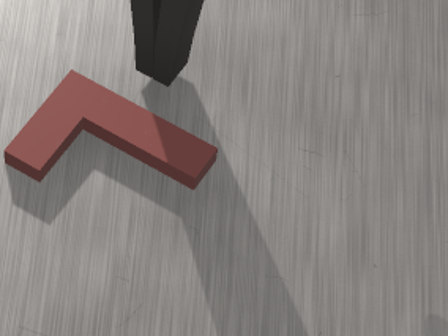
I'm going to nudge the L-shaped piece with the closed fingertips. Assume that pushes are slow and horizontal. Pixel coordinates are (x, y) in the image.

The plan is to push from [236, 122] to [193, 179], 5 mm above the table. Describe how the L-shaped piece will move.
It slides, and turns clockwise by about 25° (seen from above).
